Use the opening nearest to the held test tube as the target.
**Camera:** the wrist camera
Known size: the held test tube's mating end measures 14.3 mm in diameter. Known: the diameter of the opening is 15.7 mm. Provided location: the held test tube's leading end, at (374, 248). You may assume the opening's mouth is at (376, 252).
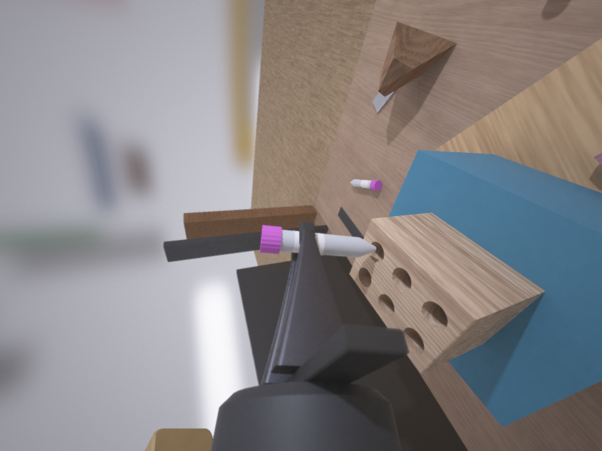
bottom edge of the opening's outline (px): (378, 262)
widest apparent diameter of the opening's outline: 22 px
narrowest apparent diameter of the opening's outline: 14 px
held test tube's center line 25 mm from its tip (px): (342, 245)
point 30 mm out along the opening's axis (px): (341, 258)
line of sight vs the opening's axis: 50°
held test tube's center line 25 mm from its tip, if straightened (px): (345, 253)
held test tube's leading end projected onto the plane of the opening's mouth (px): (377, 248)

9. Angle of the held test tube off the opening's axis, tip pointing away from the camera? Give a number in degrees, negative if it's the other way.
-10

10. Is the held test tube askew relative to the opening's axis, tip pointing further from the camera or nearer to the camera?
nearer

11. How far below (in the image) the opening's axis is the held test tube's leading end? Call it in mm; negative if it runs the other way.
-3

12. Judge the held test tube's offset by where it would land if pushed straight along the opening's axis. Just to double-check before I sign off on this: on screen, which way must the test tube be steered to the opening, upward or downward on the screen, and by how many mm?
Downward, 3 mm

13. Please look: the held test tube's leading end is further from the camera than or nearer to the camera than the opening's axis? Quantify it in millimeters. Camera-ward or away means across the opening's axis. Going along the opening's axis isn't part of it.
2 mm nearer

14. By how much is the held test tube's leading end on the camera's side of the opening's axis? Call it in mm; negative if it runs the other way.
2
